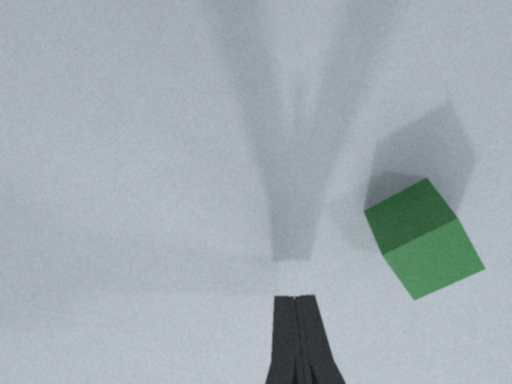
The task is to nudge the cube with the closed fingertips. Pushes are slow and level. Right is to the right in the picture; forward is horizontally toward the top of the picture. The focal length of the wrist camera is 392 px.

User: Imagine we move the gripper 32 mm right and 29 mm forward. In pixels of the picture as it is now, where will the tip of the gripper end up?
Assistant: (400, 251)

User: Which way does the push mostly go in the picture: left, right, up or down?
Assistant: right

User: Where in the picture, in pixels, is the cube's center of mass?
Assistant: (420, 238)

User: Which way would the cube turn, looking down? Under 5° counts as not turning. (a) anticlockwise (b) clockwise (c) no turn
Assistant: b

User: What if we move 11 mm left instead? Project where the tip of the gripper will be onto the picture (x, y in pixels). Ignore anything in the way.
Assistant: (262, 314)

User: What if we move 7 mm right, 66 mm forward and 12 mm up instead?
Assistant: (342, 160)
